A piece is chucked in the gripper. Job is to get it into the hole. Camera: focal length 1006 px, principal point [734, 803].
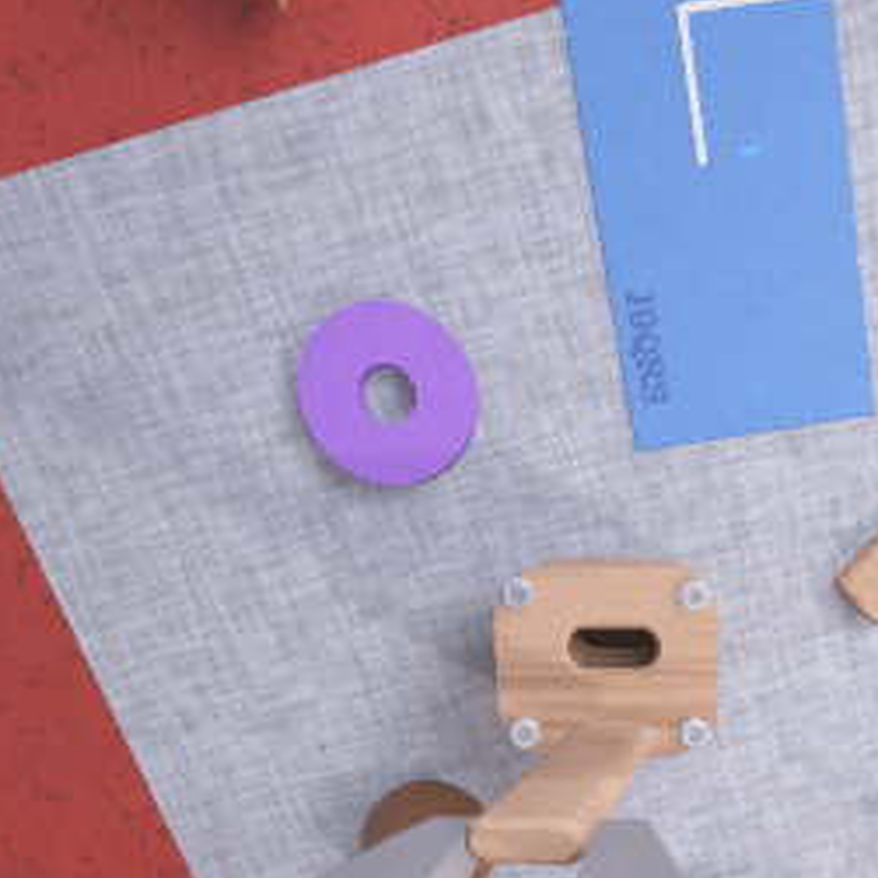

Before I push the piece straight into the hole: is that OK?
Not yet. Swing the piece's rear end 7 degrees right, pivoting on its tip. Move the piece 17.0 mm up in the image. Then guide it straight in.
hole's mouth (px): [612, 648]
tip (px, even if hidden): [615, 734]
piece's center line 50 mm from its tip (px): [564, 794]
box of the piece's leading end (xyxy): [580, 724, 649, 745]
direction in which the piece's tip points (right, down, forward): [0.05, -0.26, 0.96]
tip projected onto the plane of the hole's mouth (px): [616, 725]
